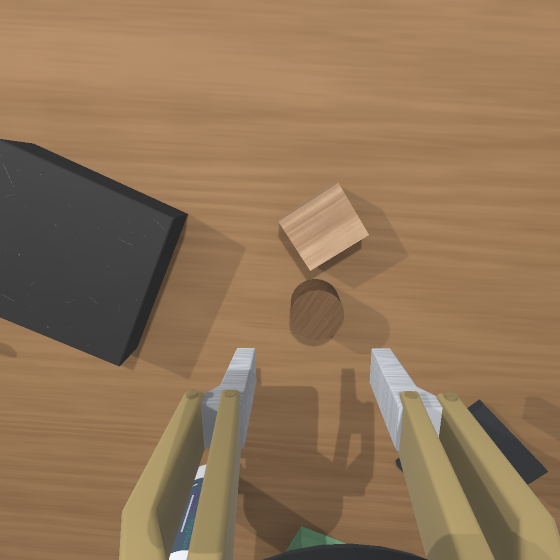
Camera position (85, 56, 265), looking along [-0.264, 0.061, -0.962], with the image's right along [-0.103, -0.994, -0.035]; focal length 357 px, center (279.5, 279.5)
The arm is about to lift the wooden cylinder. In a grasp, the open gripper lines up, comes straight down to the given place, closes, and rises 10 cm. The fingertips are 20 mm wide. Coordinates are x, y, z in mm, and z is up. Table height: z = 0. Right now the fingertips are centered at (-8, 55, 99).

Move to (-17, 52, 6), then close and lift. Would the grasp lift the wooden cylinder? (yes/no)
yes

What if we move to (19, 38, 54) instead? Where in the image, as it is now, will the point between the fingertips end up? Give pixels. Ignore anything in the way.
(331, 286)

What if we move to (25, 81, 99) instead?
(254, 310)

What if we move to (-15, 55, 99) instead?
(313, 377)

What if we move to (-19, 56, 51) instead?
(308, 344)

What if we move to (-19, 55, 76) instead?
(312, 363)

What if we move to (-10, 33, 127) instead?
(366, 397)

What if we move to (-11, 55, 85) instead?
(312, 358)

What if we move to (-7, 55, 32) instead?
(307, 315)
